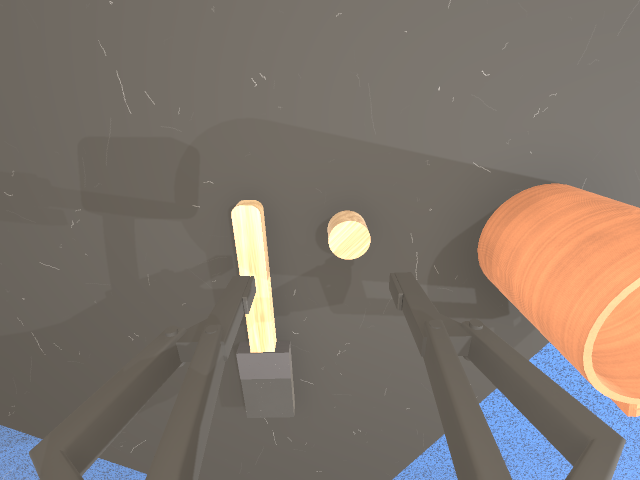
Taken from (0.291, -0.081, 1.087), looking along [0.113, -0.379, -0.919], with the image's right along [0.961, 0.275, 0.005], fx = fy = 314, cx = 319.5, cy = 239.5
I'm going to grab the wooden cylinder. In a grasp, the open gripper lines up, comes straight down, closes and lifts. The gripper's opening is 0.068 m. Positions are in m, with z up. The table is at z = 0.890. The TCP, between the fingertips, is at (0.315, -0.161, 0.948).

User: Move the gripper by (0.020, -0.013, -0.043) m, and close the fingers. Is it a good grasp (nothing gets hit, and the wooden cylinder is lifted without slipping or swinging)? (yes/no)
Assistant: no

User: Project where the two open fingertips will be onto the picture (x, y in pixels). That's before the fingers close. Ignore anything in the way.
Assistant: (293, 272) and (396, 270)

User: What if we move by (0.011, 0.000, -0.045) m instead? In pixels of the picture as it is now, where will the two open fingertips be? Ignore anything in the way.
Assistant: (284, 250) and (390, 248)

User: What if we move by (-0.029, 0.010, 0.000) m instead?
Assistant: (200, 251) and (339, 248)

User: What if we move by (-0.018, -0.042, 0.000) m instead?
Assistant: (207, 339) and (330, 336)
